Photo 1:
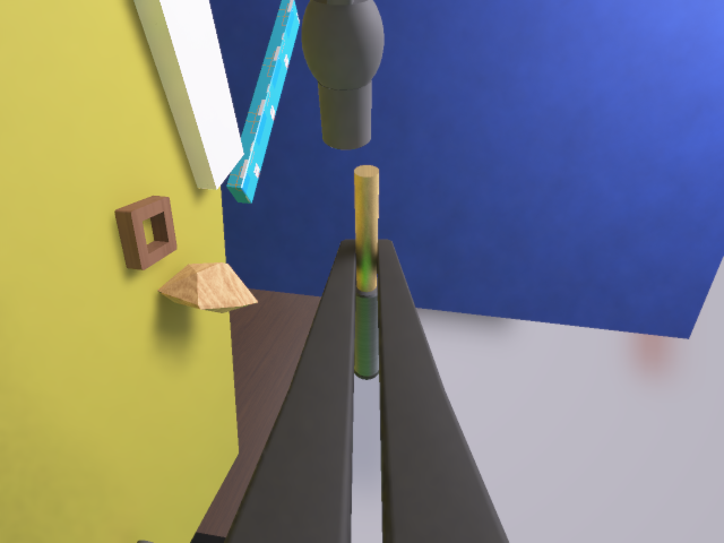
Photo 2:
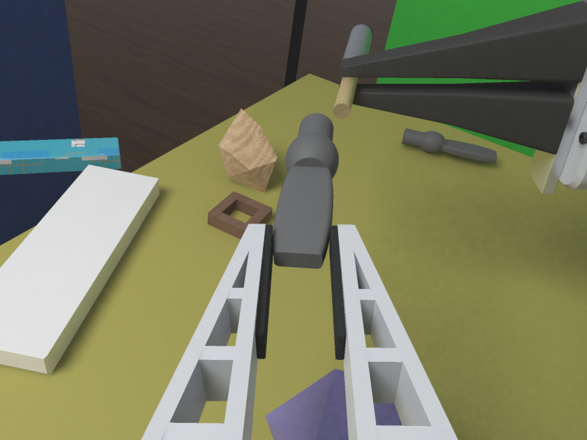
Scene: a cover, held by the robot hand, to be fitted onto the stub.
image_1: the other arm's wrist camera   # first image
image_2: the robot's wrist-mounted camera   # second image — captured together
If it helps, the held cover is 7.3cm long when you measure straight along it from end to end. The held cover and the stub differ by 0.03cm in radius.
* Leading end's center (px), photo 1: (346, 138)
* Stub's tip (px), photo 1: (366, 170)
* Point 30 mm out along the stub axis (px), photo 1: (366, 34)
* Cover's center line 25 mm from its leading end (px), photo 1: (342, 29)
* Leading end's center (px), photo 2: (316, 128)
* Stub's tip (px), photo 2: (341, 111)
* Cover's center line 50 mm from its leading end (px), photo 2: (305, 208)
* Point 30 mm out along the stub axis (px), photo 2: (331, 152)
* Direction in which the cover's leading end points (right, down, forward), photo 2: [0.10, -0.61, 0.79]
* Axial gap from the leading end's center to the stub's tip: 5 mm
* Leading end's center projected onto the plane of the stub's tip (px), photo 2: (318, 122)
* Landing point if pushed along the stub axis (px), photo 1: (347, 155)
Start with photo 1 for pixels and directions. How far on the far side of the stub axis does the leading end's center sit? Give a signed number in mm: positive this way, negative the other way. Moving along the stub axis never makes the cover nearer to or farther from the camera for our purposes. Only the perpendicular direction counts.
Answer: 9
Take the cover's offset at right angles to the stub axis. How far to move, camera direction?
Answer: 9 mm toward the camera.
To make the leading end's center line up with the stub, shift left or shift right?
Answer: Right
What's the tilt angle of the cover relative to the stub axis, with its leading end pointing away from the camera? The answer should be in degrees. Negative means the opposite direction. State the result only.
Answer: 5
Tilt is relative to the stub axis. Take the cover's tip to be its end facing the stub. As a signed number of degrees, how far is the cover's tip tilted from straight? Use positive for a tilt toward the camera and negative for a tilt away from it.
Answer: -5°
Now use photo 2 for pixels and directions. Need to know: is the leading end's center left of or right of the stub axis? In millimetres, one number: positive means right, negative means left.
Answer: -7
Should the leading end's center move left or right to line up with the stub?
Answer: Right
